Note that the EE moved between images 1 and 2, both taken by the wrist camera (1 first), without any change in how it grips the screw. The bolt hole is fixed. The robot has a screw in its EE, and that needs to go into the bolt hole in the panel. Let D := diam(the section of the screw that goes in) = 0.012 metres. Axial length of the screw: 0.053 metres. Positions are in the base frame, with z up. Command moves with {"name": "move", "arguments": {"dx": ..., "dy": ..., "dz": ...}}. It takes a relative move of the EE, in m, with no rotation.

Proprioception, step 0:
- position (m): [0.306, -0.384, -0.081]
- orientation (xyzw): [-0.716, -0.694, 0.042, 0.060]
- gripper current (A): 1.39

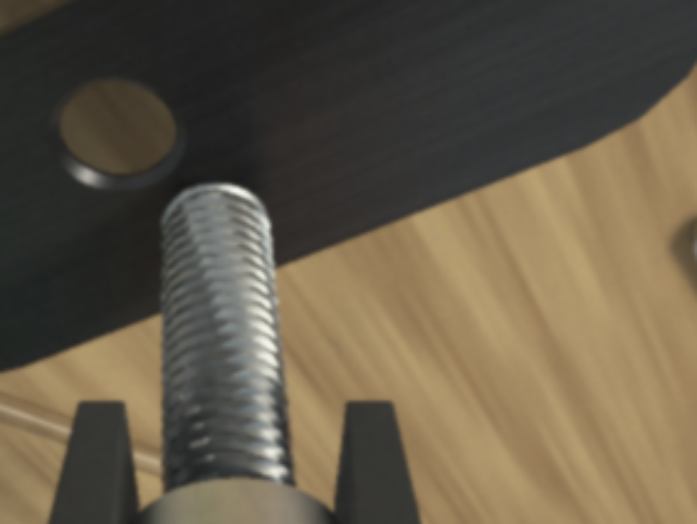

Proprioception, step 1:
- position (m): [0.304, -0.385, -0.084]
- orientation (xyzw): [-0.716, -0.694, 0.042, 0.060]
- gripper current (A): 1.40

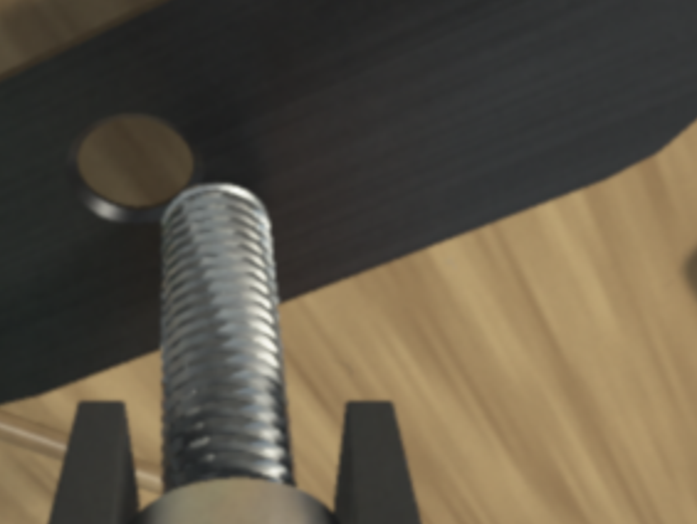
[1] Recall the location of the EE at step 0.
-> [0.306, -0.384, -0.081]
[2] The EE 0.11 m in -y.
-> {"name": "move", "arguments": {"dx": 0.000, "dy": -0.110, "dz": 0.000}}
